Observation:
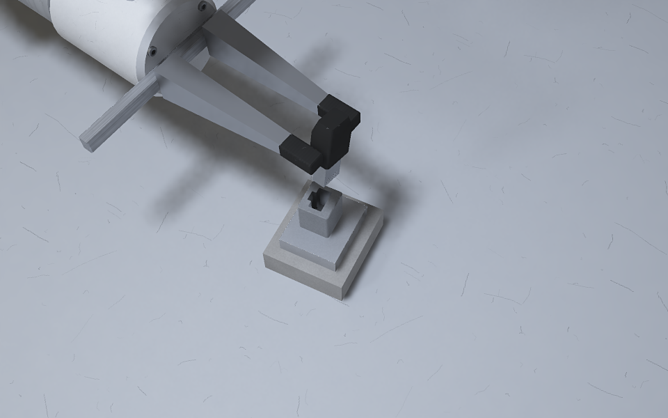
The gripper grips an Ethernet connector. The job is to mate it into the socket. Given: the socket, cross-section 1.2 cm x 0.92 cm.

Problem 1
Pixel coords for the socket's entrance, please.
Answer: (320, 199)
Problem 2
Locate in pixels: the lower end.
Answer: (325, 177)
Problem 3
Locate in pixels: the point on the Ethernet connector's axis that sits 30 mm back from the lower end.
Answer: (331, 131)
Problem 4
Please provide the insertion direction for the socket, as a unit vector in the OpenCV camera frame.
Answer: [0.02, 0.52, 0.85]
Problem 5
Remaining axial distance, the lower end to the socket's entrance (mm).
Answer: 22 mm
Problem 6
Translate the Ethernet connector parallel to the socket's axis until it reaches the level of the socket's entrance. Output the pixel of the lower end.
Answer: (327, 202)
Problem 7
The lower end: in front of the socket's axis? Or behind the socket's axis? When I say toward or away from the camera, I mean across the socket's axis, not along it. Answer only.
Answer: In front
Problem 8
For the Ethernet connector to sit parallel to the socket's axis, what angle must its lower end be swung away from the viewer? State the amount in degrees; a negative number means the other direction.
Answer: 8
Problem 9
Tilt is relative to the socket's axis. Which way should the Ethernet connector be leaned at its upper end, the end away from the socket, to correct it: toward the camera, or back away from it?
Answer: Toward the camera
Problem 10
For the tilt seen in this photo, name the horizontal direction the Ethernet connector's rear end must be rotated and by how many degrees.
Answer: Left, 7°
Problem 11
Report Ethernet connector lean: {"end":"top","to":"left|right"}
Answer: {"end":"top","to":"right"}
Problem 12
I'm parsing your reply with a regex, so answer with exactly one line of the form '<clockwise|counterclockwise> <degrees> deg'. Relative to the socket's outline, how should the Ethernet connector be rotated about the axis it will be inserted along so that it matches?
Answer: counterclockwise 12 deg
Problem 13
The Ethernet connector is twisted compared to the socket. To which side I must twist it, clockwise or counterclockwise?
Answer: Counterclockwise
